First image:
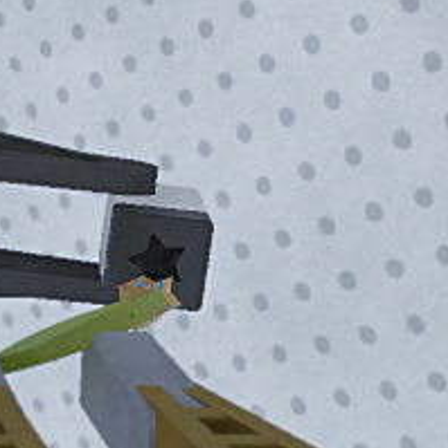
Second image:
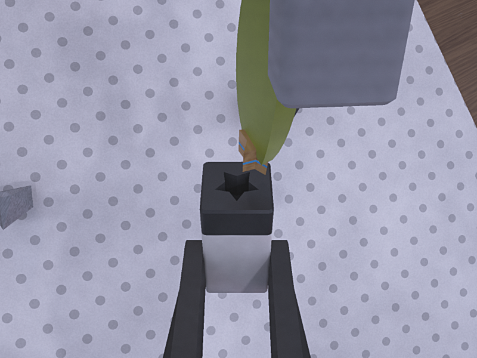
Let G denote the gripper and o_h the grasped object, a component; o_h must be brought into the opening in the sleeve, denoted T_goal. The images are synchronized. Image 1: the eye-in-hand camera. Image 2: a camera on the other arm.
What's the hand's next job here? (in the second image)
Tilt the component's rear end 25.3° away from the viewer, pivoting on its tip. Twist it 28.2° clockwise, as seen from its rear end. Move the component 3 mm to the left. Then guide it straight in.
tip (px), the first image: [158, 295]
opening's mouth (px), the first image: [158, 262]
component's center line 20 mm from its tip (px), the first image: [92, 326]
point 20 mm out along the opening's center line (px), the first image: [167, 300]
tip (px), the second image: [255, 159]
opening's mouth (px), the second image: [236, 184]
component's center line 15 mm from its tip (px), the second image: [261, 115]
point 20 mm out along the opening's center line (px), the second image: [236, 84]
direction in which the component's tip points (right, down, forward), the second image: [-0.01, 0.37, 0.93]
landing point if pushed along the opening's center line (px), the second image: [255, 183]
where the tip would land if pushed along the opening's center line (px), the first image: [156, 285]
